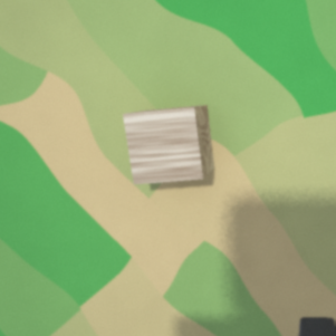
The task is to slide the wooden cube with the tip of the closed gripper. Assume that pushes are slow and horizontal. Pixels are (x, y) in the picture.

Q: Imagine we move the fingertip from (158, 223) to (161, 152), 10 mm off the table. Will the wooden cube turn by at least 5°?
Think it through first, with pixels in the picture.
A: In the picture, it goes mostly up.
The center of mass is at (172, 142).
The push's line passes left of the center of mass.
Pushing up, left of the center of mass, turns it clockwise.
Answer: Yes.
